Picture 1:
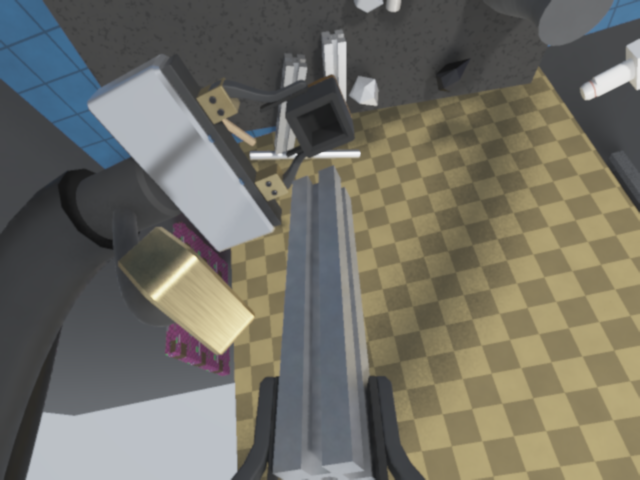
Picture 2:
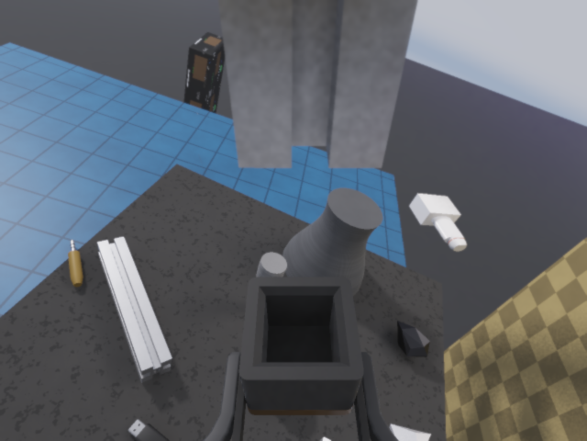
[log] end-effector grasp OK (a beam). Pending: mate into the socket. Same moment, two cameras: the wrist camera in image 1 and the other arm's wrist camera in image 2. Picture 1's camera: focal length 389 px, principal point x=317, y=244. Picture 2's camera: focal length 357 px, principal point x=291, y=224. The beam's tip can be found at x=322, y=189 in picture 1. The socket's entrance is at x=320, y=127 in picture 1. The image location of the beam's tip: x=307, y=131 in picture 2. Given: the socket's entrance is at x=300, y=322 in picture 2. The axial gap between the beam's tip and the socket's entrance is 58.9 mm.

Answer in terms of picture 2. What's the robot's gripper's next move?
It's lined up and straight, so slide it straight in.
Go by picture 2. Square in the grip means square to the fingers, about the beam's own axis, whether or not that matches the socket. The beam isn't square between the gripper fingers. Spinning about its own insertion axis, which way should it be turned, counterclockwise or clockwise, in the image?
clockwise
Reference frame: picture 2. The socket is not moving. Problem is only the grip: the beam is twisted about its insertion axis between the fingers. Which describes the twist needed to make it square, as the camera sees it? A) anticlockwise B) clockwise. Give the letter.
B
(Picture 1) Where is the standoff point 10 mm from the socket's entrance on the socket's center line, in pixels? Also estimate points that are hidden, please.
x=320, y=136
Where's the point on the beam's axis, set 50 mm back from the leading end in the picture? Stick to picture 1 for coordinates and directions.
x=324, y=272
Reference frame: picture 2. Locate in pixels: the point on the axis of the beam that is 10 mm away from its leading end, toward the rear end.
x=310, y=67
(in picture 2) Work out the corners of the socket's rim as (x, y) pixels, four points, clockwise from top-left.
x=265, y=291, x=334, y=291, x=341, y=358, x=261, y=358
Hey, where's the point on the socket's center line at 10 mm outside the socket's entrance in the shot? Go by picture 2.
x=301, y=302
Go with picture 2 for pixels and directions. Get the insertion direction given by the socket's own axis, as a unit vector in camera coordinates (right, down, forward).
[0.00, 0.71, 0.70]
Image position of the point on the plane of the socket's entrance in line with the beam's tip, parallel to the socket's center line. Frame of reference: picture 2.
x=300, y=322
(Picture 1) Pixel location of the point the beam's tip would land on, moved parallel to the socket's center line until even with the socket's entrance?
x=320, y=127
